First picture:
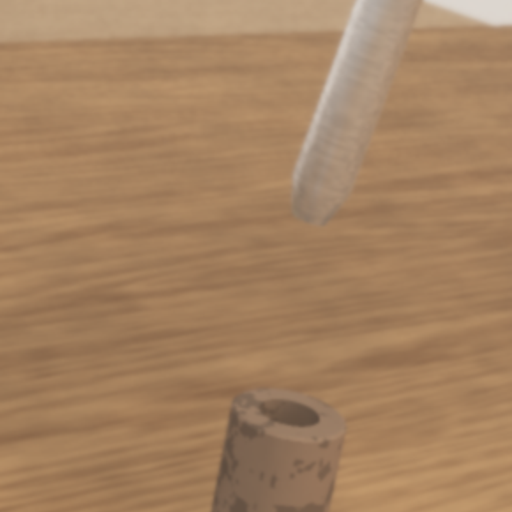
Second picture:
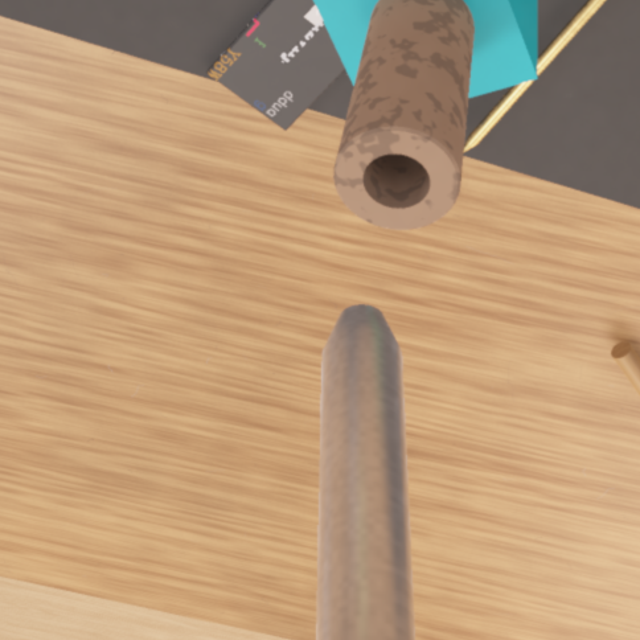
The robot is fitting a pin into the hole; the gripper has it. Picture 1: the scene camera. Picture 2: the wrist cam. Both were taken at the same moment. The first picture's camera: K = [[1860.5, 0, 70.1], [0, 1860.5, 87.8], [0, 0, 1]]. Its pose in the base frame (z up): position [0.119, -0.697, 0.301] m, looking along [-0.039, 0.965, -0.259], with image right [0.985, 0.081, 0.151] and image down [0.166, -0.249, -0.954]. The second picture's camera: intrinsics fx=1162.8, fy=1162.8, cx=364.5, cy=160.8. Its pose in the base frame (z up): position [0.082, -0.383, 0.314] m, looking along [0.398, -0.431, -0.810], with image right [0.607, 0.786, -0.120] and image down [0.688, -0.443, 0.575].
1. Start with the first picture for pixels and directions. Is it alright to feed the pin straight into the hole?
No. Tilt the pin's back end 9° left and 3° towards the camera, pivoting on its tip. Move the pin 3 mm right. Then push it straight in.
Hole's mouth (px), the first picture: (289, 412)
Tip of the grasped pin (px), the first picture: (308, 218)
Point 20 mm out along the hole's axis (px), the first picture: (314, 284)
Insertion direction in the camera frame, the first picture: [-0.15, 0.95, 0.26]
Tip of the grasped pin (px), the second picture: (361, 319)
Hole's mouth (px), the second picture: (396, 181)
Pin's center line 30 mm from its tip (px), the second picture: (364, 572)
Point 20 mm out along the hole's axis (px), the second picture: (379, 282)
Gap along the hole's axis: 29 mm
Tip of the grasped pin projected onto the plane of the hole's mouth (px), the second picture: (389, 165)
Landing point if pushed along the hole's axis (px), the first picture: (271, 407)
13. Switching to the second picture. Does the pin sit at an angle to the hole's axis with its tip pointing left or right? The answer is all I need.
Left
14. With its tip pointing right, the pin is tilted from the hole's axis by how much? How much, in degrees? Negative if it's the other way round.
-8
